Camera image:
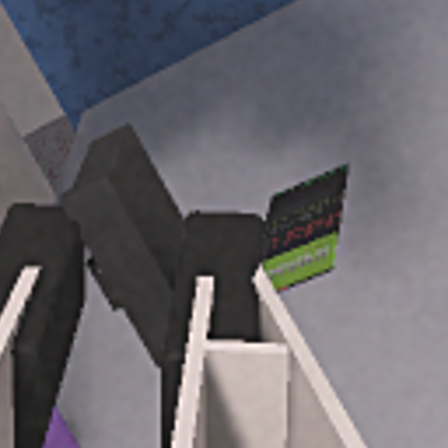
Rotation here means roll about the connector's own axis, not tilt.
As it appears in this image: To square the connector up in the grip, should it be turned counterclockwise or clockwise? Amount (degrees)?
29° clockwise
